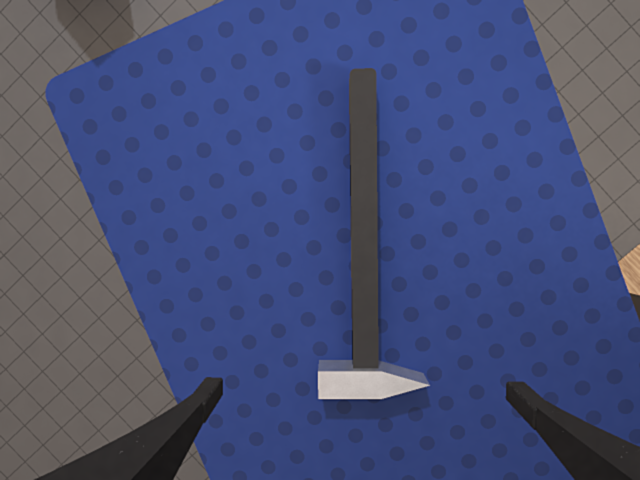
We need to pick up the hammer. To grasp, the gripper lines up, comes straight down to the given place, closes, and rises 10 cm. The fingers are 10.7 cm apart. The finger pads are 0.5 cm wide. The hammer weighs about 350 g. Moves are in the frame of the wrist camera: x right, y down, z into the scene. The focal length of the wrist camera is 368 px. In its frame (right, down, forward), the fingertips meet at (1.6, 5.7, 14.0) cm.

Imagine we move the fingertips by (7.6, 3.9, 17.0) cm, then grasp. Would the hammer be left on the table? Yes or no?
Yes

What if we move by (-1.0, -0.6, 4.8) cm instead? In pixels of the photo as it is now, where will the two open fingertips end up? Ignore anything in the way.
(228, 338) and (438, 340)

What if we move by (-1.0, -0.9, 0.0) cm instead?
(196, 362) and (477, 366)

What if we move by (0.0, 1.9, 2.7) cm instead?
(238, 403) and (474, 407)

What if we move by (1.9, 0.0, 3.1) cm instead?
(280, 359) and (511, 362)
